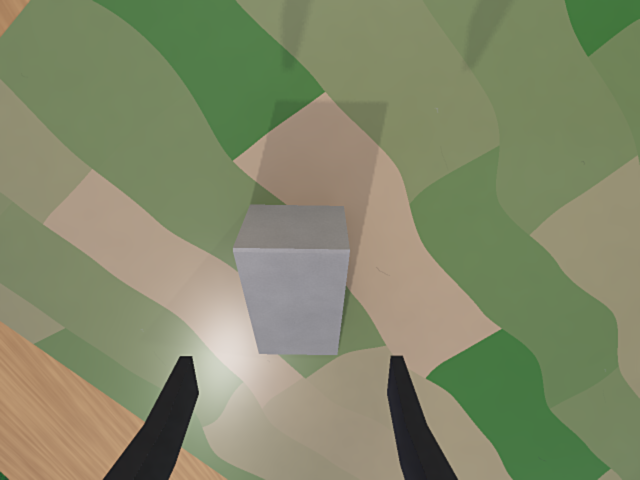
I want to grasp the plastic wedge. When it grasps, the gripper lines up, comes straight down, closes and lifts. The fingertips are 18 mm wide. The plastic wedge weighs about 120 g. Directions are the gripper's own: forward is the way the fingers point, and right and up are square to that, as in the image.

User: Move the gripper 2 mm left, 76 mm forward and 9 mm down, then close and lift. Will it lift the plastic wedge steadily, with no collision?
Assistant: Yes
